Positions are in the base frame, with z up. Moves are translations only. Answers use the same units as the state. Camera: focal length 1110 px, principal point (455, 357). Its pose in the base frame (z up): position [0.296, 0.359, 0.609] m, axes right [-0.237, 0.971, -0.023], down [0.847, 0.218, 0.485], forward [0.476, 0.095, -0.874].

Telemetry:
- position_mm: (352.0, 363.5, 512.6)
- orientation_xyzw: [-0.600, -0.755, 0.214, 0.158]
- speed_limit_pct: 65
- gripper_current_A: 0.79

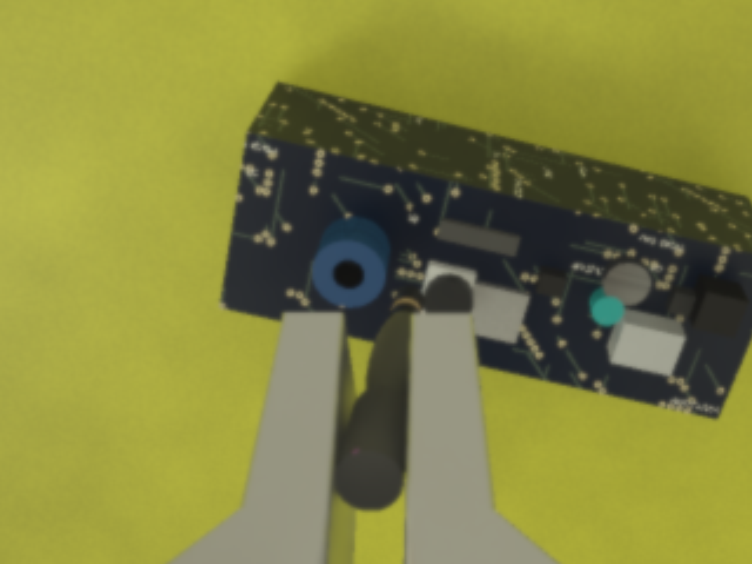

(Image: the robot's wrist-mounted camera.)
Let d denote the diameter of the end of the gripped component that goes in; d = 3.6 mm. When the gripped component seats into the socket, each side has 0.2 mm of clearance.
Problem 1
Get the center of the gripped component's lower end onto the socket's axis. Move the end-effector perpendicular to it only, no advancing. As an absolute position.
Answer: (353.4, 355.6, 512.6)
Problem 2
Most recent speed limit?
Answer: 65%
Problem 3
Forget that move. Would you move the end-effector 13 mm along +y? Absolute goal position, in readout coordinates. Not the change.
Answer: (352.0, 376.5, 512.6)
